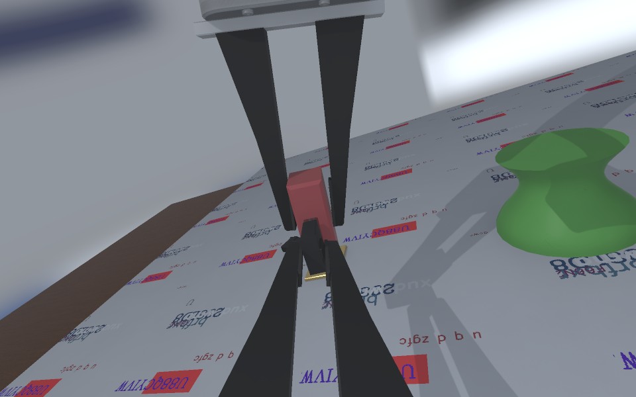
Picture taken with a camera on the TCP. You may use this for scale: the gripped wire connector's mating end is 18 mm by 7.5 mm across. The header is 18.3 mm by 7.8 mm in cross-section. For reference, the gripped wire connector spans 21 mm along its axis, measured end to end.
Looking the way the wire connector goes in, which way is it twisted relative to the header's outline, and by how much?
Counterclockwise, 3°
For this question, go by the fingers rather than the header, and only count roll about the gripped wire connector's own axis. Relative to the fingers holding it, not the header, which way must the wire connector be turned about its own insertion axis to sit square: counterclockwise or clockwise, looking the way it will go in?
Clockwise
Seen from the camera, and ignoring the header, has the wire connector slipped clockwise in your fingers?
No
